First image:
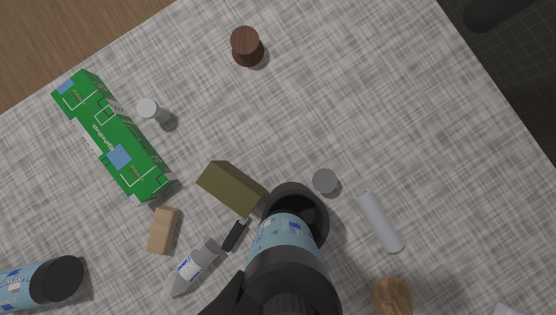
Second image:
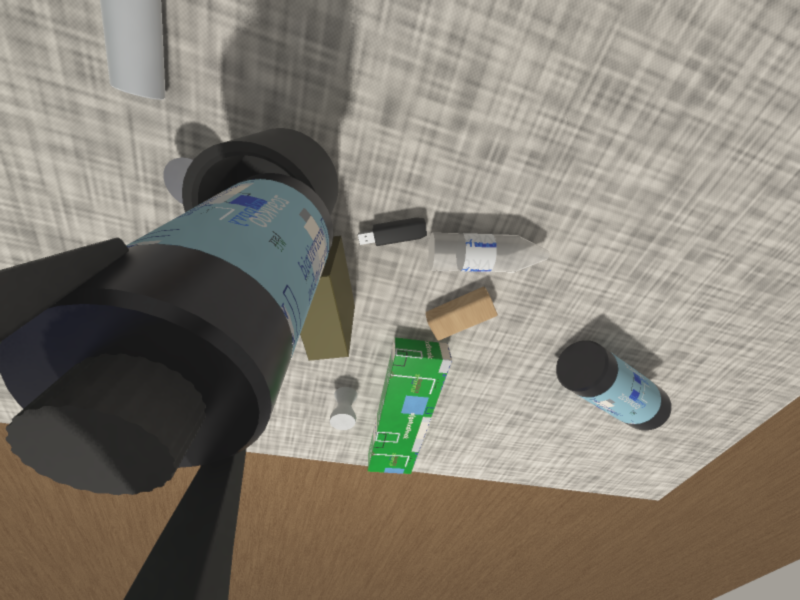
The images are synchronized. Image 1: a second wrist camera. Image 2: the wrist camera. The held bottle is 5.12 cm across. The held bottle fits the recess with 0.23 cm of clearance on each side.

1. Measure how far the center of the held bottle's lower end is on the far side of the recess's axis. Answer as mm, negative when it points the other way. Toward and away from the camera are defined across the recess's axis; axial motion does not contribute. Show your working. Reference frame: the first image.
The first image: leading end at [283, 235], recess at [295, 223]
The second image: leading end at [281, 226], recess at [254, 215]
Let g be the gap along the axis, d the offset away from the first image's camera, and s the offset to the right in the first image
s ≈ -13.3 mm
In the first image it looks 8.4 mm out along the axis: 0.28 g + 0.95 d + 0.1 s = 8.4
In the second image it looks -5.0 mm out along the axis: 0.45 g - 0.88 d + 0.15 s = -5.0
Solving: g = 8.5 mm, d = 7.7 mm
So: 7.7

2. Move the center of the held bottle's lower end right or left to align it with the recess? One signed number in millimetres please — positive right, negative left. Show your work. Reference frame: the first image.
Leading end at [283, 235], recess at [295, 223]
Gap along the axis ≈ 8.4 mm
Pushed straight in, it lands at [283, 232]
Its miss has a component of 13.4 px left
Scale that way ≈ 1.0 px/mm
Offset = 13.4 / 1.0 = 13.4 mm
So: 13.4
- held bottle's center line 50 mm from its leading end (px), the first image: [284, 259]
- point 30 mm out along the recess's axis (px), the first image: [297, 233]
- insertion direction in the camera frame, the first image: [0.02, 0.03, 1.00]
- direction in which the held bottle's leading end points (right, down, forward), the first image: [0.01, 0.03, 1.00]
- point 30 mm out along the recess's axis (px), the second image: [231, 236]
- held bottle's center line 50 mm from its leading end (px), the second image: [245, 271]
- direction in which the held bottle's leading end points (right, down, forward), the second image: [-0.05, -0.52, 0.85]
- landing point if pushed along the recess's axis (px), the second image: [285, 221]

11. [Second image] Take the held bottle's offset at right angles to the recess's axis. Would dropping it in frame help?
No
